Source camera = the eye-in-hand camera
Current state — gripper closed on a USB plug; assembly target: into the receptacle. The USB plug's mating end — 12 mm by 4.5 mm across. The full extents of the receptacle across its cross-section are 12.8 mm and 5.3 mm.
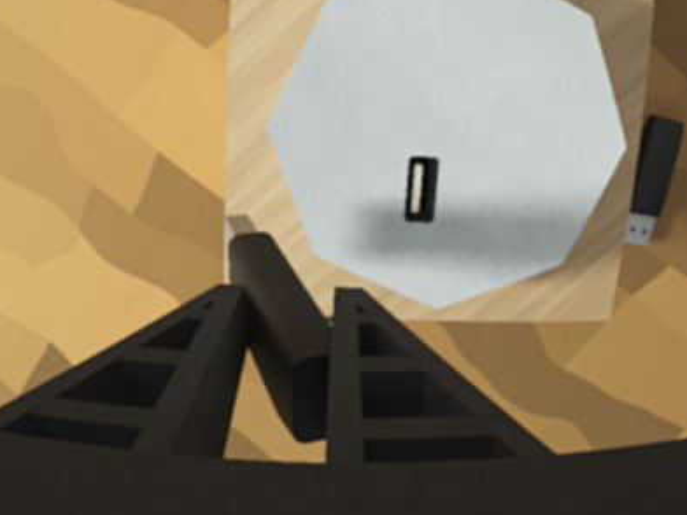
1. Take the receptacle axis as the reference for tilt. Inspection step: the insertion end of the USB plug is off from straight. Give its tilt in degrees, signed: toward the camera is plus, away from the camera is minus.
3°
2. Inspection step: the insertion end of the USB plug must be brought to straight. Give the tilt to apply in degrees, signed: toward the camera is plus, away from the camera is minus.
-3°
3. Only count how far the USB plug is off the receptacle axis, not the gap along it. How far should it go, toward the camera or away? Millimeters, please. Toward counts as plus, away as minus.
+10 mm
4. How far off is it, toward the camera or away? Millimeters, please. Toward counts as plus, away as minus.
-10 mm
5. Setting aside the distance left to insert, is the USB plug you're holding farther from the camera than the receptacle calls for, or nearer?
Farther
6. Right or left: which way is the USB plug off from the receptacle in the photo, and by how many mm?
Left, 34 mm
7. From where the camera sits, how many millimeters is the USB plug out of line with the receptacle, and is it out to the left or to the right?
34 mm, to the left
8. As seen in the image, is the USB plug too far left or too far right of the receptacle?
Too far left
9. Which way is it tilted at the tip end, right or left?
left
